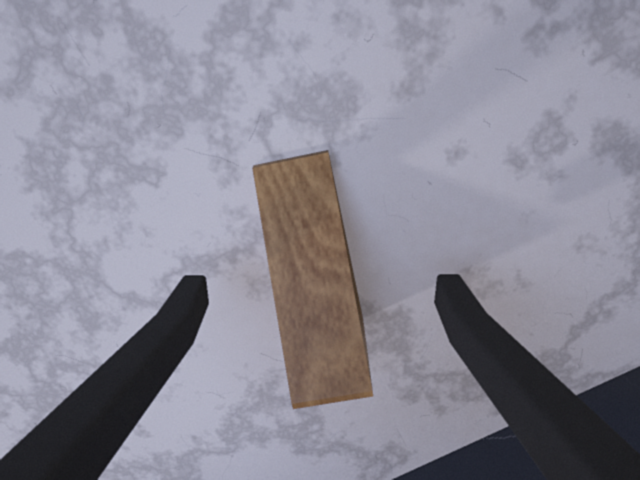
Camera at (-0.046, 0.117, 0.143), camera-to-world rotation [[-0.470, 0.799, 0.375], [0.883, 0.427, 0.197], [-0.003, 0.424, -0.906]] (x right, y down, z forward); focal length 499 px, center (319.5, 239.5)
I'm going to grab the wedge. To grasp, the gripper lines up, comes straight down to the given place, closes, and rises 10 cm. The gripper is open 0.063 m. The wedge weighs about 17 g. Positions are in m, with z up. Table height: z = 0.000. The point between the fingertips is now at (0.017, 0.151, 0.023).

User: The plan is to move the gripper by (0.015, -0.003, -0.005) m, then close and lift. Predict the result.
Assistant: It's held firmly, and lifts cleanly.
